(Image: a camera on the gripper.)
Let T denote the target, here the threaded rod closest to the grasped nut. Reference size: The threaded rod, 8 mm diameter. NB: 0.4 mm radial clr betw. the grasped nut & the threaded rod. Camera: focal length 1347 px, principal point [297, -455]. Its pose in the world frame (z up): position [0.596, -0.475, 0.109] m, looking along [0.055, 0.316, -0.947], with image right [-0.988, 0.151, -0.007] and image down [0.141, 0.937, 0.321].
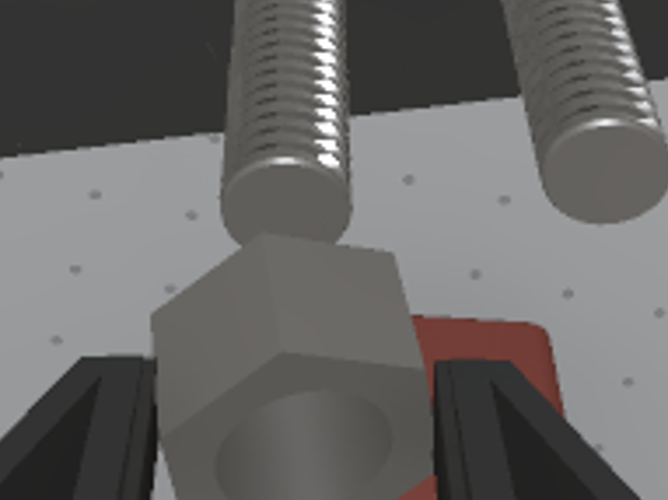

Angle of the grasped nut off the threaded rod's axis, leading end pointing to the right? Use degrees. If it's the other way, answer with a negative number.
-10
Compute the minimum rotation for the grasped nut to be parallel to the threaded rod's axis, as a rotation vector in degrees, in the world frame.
[5, 9, 0]
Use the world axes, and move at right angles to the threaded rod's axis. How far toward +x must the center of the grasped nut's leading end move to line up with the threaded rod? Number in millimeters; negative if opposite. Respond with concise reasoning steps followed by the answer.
Move to the right ≈ 0.0 mm, along [-0.99, 0.17, 0.00]
Move further from the camera ≈ 0.7 mm, along [0.17, 0.99, 0.00]
x: 0.0 × -0.99 + 0.7 × 0.17 = 0.1 mm
=> 0.1
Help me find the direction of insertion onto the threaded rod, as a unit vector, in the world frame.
[0.00, 0.00, -1.00]
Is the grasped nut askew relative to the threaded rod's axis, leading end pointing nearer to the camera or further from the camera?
Nearer
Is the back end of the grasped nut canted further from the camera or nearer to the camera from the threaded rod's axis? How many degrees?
3° further
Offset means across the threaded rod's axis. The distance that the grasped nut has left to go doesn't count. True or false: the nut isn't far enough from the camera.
True
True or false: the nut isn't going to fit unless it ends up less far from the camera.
False
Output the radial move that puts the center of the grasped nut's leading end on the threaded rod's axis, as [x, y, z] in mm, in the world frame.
[0.1, 0.7, 0.0]
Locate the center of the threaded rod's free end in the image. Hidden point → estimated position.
[285, 212]
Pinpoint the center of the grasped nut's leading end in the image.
[282, 326]
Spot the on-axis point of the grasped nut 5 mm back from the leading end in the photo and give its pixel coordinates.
[298, 418]
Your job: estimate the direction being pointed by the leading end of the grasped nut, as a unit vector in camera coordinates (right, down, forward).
[-0.17, -0.37, 0.91]
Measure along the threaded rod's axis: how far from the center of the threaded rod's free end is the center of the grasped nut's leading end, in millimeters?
8.3 mm
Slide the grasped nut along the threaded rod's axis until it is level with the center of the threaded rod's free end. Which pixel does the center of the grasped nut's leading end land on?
[285, 202]
